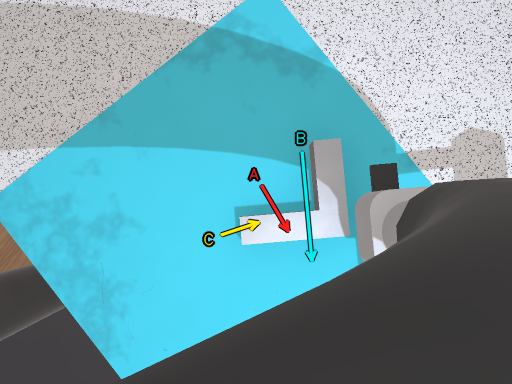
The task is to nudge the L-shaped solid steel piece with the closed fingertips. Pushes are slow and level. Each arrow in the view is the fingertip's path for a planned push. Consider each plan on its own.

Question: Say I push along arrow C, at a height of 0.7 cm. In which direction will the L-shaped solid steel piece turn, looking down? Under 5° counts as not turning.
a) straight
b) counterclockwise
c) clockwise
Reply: a

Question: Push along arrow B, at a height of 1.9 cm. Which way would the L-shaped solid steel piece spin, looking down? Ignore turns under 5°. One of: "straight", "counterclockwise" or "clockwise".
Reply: straight
